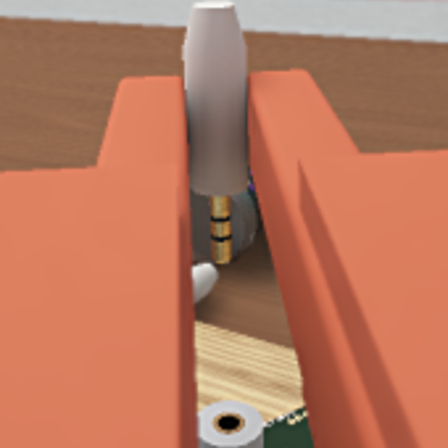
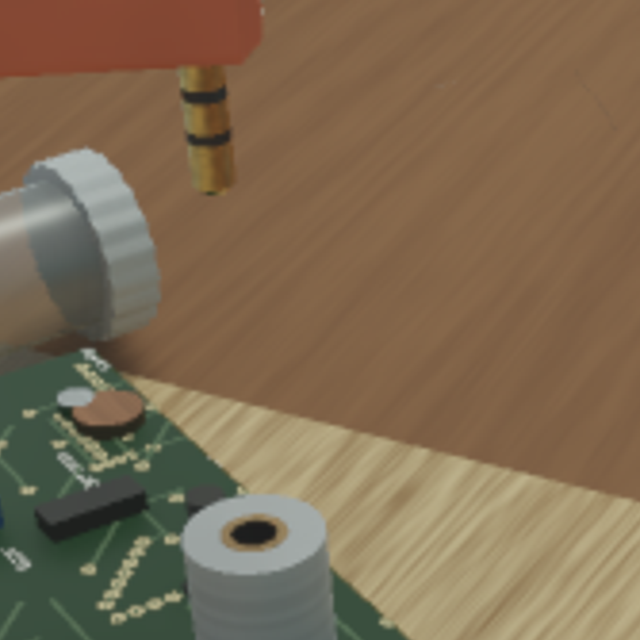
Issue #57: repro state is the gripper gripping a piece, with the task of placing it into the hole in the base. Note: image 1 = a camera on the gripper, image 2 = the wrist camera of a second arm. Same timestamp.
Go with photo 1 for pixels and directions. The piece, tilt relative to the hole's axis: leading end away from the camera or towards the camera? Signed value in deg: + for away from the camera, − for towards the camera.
0.0
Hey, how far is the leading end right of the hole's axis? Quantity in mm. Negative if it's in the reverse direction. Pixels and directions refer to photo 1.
-0.1
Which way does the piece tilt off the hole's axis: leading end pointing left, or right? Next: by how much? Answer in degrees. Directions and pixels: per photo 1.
0.0°
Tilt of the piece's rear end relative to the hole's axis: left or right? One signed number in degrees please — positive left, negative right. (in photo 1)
0.0
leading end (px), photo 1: (222, 259)
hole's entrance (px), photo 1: (228, 423)
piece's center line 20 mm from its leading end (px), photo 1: (218, 151)
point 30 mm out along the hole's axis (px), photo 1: (223, 273)
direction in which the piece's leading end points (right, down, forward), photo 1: [0.04, 0.97, 0.22]
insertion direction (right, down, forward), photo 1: [0.04, 0.97, 0.22]
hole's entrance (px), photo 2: (254, 533)
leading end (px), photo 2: (215, 188)
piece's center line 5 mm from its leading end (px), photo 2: (208, 128)
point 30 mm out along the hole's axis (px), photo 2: (218, 220)
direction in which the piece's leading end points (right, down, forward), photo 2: [0.01, 0.78, 0.62]
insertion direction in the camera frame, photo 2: [0.01, 0.78, 0.62]
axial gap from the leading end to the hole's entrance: 32.7 mm
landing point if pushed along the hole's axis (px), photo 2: (254, 532)
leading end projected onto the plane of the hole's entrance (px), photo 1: (228, 422)
